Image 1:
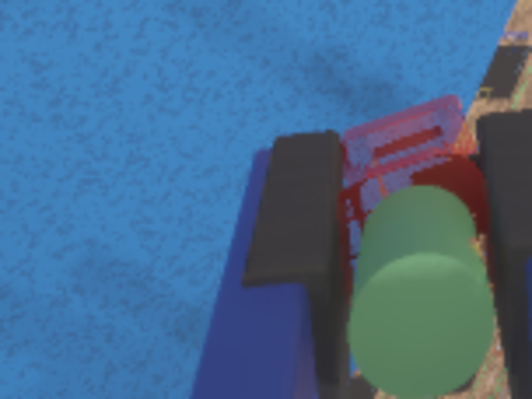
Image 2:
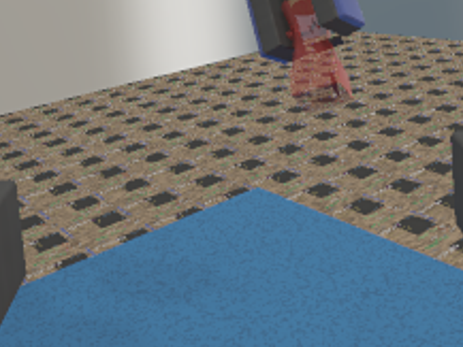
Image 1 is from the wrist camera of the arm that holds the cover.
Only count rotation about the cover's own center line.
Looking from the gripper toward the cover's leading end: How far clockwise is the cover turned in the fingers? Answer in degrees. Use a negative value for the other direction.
-12.0

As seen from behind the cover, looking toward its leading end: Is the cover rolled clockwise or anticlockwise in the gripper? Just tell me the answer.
Anticlockwise

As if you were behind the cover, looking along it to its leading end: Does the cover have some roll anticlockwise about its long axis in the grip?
Yes

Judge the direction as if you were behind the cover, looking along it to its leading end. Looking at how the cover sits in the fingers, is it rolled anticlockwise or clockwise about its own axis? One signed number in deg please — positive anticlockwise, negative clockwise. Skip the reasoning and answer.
12.0
